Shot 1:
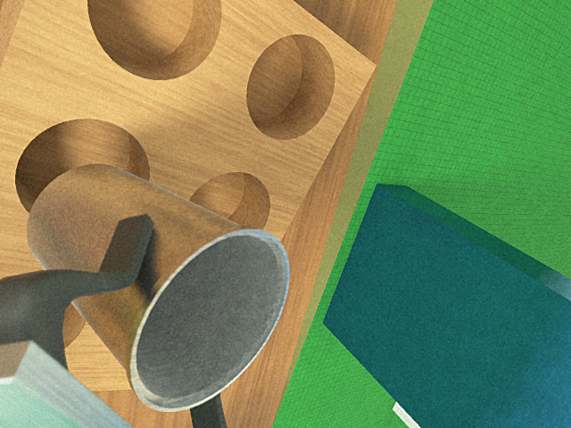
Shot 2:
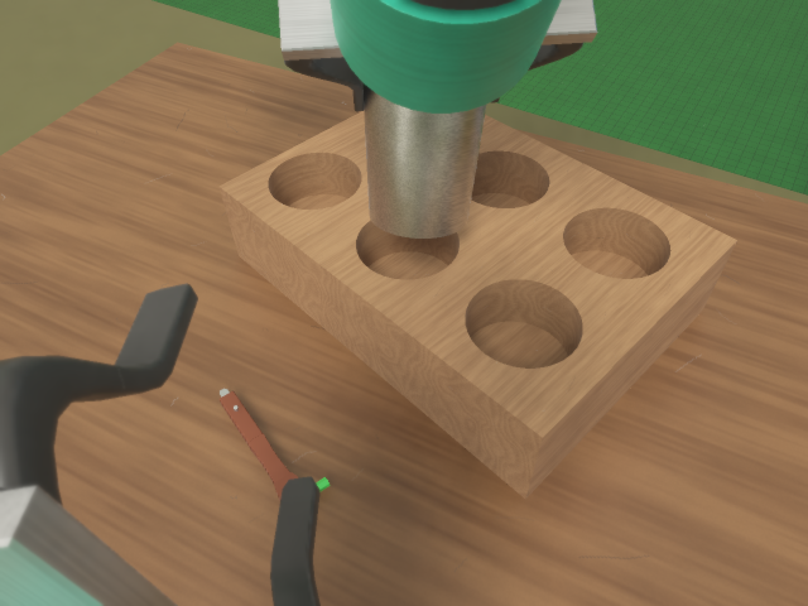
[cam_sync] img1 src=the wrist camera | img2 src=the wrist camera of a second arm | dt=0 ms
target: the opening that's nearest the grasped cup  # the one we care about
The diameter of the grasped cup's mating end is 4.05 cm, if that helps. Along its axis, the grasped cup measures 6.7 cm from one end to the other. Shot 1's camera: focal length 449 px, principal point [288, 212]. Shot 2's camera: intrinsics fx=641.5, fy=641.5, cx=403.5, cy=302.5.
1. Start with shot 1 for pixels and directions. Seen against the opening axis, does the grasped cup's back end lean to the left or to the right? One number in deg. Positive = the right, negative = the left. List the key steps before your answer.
Tip at [91, 221]
50 mm back along its center line: [180, 289]
If it were straight, that would be at [135, 312]
The difference has a component of 50.9 px to the right
At about 3.98 px/mm, that's 50.9 / 3.98 = 12.8 mm
Its back end leans asin(12.8 / 50) = 15° that way, so its tip points to the left
Answer: 15
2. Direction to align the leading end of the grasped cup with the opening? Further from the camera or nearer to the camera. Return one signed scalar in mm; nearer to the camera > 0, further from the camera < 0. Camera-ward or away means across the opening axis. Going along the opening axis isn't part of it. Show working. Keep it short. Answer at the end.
Shot 1: tip at [91, 221], opening at [87, 179]
Shot 2: tip at [418, 215], opening at [407, 242]
Let g be the gap along the axis, d the offset away from shot 1's camera, and s the offset to the right in shot 1
s ≈ -5.1 mm
In shot 1 it looks 13.0 mm out along the axis: 0.44 g + 0.9 d + 0.03 s = 13.0
In shot 2 it looks 10.9 mm out along the axis: 0.74 g - 0.03 d + 0.68 s = 10.9
Solving: g = 19.6 mm, d = 5.0 mm
Answer: 5.0
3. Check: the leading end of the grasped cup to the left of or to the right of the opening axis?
Left
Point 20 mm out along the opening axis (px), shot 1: [100, 203]
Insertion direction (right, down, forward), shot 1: [-0.54, -0.46, 0.71]
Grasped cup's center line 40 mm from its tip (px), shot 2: [423, 119]
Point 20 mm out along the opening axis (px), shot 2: [407, 206]
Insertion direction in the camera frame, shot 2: [0.02, 0.67, 0.74]
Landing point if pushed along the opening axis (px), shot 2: [418, 250]
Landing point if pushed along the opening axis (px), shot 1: [79, 196]
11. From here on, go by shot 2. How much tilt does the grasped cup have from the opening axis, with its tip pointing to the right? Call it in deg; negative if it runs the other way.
-3
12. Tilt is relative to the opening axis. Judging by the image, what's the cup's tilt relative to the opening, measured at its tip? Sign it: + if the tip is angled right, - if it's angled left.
-3°
